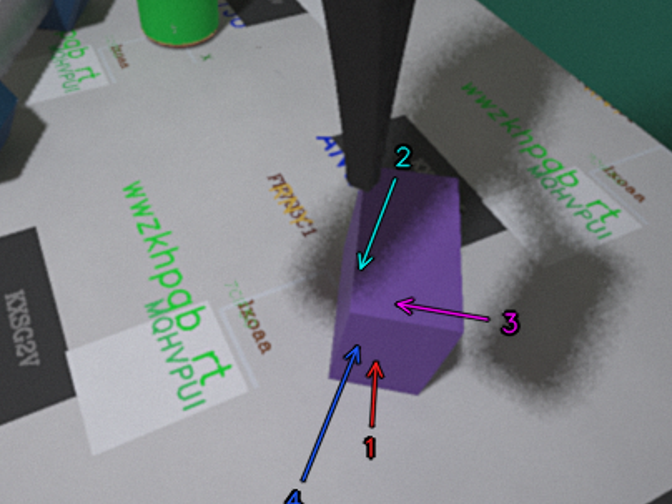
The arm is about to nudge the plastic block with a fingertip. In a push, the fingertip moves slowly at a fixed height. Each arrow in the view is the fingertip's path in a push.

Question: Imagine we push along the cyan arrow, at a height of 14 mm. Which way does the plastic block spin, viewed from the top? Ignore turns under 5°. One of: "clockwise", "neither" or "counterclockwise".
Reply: counterclockwise
